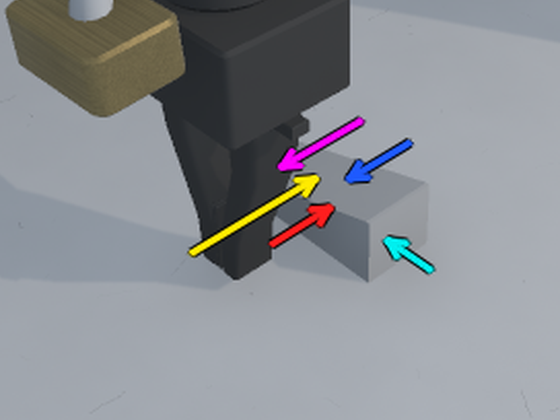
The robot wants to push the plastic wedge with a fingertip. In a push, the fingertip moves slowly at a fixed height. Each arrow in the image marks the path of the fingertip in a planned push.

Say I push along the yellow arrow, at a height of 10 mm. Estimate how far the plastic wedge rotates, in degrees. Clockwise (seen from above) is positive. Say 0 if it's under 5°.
32
